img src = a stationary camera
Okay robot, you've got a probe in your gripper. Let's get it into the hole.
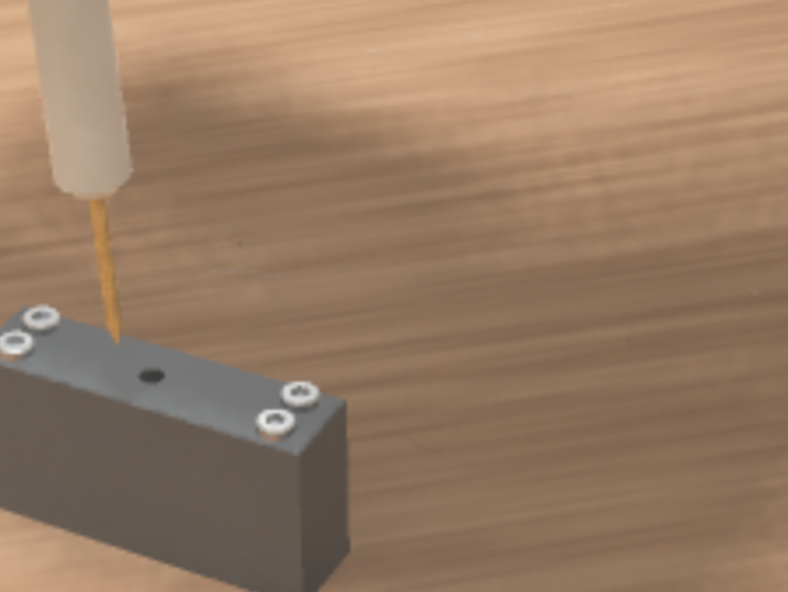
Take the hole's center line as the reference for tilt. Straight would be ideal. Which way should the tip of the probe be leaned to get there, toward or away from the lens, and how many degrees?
Away from the lens, 3°

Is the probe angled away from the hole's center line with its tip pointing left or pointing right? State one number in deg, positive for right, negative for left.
4

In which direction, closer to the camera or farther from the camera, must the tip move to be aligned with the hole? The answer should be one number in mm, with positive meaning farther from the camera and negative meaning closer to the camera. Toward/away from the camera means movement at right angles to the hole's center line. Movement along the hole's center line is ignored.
6.0

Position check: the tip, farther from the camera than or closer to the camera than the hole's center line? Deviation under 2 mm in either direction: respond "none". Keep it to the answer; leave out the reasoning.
closer

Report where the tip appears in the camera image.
(117, 344)

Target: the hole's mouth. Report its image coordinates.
(151, 376)

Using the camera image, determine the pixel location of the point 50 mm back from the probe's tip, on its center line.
(71, 23)

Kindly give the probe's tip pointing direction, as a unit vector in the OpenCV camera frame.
[0.11, 0.86, 0.50]

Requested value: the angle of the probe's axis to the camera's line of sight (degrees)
58 deg

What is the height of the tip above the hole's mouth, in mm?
9.9 mm

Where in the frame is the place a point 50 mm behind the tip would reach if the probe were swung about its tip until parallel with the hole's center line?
(96, 28)

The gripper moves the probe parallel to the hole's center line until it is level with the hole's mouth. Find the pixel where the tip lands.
(121, 402)
